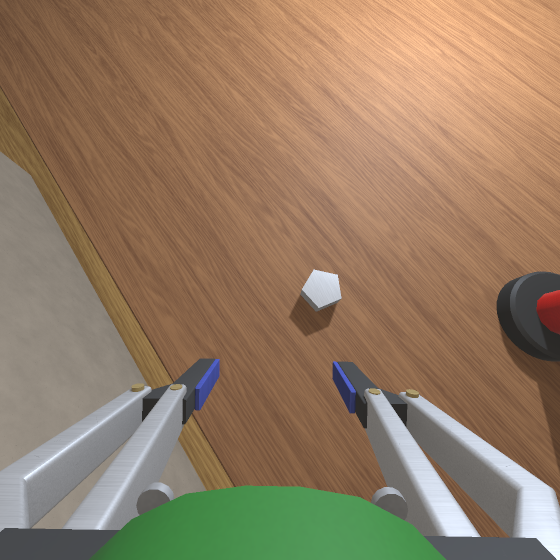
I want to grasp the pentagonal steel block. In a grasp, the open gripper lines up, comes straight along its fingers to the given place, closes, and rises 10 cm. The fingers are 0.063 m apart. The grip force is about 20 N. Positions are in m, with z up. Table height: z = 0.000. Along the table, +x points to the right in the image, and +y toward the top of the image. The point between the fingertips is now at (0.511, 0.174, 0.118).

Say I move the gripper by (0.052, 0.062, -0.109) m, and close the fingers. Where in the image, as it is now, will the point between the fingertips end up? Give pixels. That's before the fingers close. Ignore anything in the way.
(326, 304)

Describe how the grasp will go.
It slips out as the fingers close.

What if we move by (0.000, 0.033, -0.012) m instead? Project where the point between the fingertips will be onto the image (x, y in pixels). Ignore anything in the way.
(276, 314)

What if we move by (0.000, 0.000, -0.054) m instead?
(276, 368)

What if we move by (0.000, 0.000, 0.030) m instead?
(276, 370)

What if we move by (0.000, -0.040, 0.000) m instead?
(275, 452)

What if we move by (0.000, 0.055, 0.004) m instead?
(276, 274)

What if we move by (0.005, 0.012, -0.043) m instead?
(283, 350)

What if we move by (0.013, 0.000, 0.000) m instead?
(299, 368)

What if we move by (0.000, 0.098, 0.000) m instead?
(276, 216)
